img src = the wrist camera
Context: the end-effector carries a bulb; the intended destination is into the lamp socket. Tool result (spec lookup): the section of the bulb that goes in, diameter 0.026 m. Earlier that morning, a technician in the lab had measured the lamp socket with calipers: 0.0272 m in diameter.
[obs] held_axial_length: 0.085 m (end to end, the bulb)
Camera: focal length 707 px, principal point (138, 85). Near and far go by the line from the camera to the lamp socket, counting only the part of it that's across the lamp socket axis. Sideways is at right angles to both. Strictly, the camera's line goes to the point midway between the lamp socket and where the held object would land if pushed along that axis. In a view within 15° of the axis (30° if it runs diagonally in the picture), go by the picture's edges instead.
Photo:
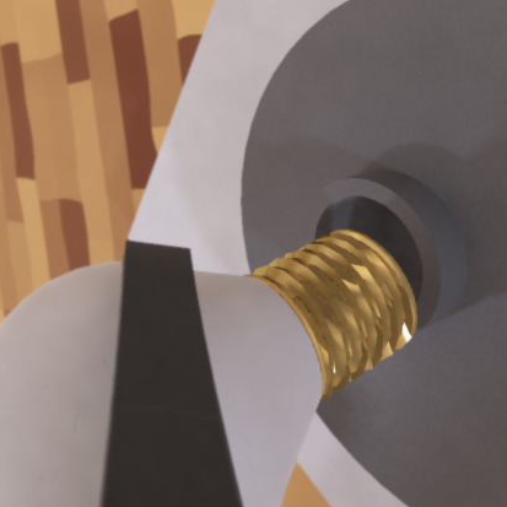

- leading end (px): (367, 286)
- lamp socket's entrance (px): (364, 258)
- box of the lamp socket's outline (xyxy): [315, 195, 422, 321]
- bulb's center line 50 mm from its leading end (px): (164, 404)
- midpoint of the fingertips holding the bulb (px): (131, 389)
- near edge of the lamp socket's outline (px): (412, 237)
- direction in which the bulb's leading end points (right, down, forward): [0.84, -0.27, 0.46]
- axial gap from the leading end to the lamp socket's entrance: 7.1 mm
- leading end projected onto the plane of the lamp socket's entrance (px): (388, 277)
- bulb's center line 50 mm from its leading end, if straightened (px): (179, 369)
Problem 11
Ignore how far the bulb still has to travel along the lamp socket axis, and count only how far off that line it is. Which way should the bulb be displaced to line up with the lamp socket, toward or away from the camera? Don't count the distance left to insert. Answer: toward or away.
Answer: away
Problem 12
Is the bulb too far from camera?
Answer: No
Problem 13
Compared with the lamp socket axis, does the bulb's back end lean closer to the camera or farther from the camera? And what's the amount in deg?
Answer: farther, 12°
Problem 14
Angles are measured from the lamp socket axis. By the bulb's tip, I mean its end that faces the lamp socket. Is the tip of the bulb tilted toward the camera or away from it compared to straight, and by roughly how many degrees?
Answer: Toward the camera, 12°
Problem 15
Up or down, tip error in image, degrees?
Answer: Up 5°
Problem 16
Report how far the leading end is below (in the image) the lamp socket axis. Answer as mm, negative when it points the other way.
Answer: 5.3
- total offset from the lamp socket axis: 6.3 mm
